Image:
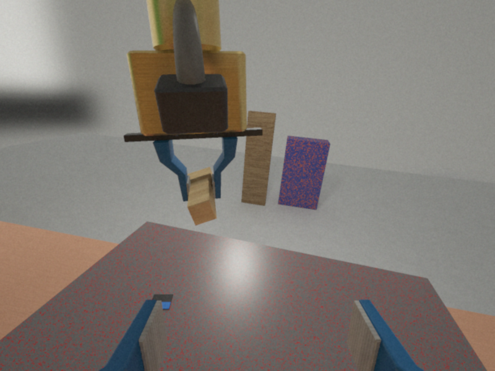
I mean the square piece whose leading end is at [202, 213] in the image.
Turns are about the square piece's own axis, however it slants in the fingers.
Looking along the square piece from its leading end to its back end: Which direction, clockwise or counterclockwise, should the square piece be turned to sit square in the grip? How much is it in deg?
Clockwise, 15°
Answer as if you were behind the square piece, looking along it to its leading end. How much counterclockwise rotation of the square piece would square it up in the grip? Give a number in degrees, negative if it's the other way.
15
